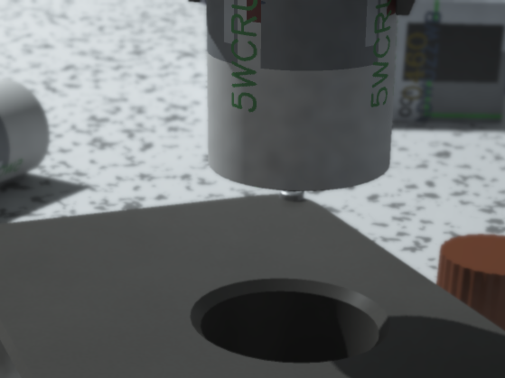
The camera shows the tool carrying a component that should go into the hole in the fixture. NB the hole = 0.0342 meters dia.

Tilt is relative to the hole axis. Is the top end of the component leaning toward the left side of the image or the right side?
Left side

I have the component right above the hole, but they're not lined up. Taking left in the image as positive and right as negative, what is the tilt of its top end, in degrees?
2°

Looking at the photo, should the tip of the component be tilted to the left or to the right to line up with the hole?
To the left.

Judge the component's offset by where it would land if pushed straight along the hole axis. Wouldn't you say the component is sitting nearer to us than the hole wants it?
No

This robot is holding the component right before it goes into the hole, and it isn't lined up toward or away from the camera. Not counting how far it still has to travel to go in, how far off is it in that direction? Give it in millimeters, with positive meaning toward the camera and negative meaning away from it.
-1.2 mm

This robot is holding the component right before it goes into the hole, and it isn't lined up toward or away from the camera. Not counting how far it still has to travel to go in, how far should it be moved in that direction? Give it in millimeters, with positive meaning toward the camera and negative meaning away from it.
+1.2 mm
